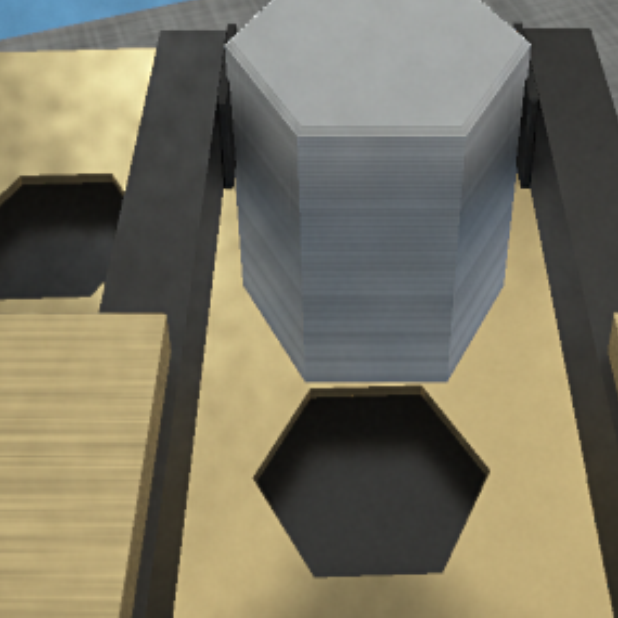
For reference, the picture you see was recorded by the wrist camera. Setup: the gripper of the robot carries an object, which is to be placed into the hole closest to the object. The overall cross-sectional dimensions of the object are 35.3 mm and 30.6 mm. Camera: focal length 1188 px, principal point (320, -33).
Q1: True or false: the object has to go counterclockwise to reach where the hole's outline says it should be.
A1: True.
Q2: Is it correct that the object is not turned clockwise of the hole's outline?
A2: No
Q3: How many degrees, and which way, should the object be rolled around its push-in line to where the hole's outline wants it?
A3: 2° counterclockwise.
